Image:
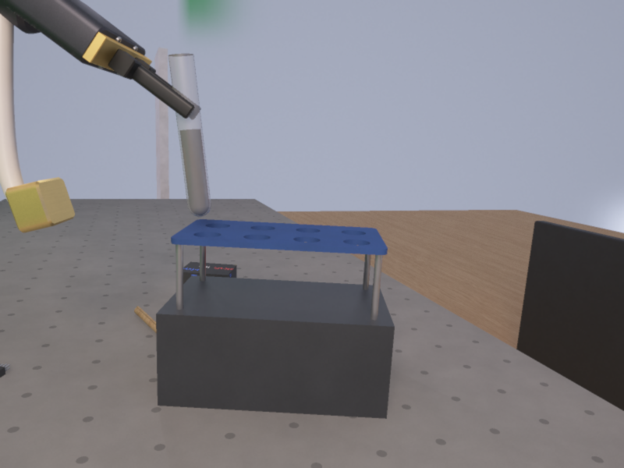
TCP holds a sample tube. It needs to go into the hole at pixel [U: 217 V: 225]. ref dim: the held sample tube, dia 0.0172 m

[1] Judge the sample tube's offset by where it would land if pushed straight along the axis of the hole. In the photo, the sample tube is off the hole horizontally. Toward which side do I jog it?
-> The right side

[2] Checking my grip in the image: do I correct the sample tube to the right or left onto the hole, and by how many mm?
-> Right, 13 mm

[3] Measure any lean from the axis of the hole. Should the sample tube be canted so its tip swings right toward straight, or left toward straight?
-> Left

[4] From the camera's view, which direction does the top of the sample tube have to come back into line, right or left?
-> Right
